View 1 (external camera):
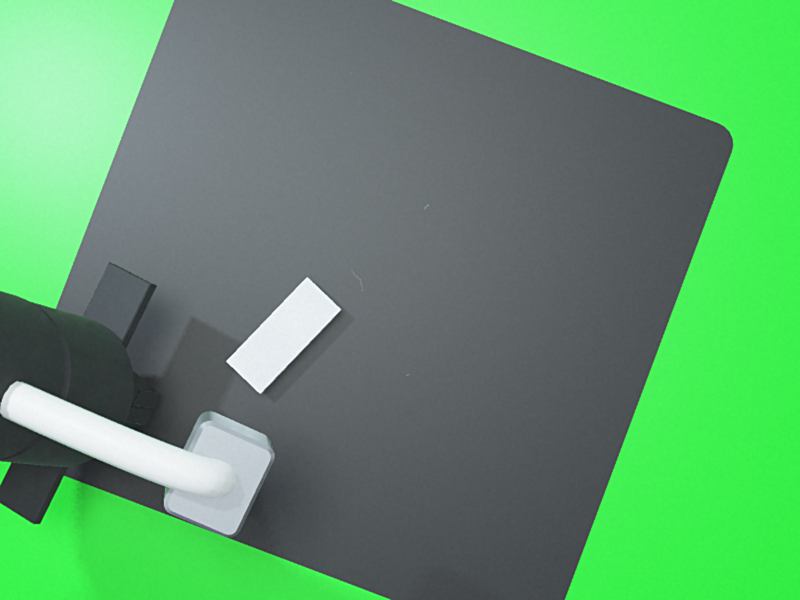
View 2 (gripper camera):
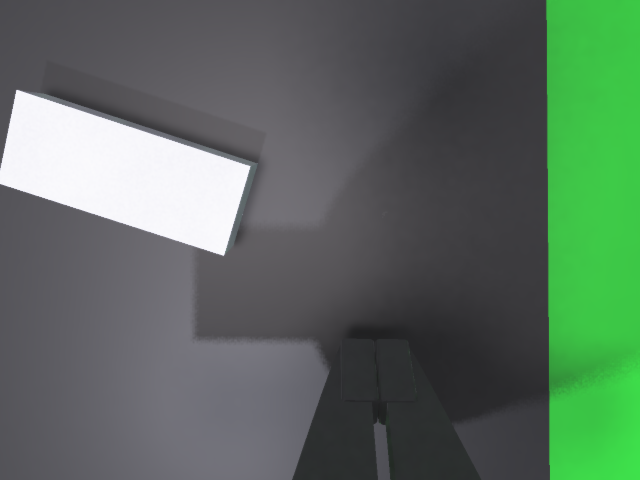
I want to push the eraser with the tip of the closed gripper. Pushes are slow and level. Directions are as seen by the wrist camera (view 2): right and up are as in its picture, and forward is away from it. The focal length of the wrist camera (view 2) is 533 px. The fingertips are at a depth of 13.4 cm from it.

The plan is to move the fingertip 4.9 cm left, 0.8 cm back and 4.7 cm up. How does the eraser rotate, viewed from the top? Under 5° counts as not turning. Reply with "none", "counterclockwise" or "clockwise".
counterclockwise

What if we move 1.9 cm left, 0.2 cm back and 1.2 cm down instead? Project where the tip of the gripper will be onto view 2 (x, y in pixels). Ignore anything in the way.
(296, 400)

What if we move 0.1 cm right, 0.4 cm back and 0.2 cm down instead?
(378, 363)

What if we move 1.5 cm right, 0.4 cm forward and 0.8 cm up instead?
(428, 315)

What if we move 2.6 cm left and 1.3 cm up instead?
(271, 300)

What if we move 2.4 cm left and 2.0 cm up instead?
(276, 272)
